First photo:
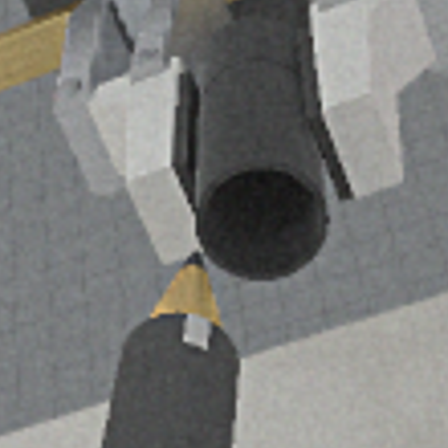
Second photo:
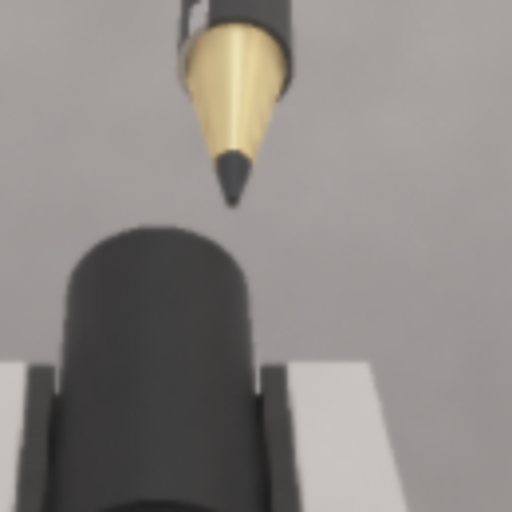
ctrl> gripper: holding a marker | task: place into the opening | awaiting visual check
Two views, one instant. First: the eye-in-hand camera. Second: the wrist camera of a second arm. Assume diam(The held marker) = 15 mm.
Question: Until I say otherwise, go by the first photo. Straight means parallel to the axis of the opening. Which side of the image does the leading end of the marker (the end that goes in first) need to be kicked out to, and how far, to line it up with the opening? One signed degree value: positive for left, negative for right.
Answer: 3°
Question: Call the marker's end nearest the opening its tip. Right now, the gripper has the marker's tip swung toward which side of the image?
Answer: Right
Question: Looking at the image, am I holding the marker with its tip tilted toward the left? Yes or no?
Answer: No
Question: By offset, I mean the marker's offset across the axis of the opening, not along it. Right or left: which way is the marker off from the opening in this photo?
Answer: It's off to the left.
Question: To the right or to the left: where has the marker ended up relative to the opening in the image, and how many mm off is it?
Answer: To the left, 9.4 mm
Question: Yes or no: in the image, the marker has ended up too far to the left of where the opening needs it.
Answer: Yes
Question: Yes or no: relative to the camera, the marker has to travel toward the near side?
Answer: No
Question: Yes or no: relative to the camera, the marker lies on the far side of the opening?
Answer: No
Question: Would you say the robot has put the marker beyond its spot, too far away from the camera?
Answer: No
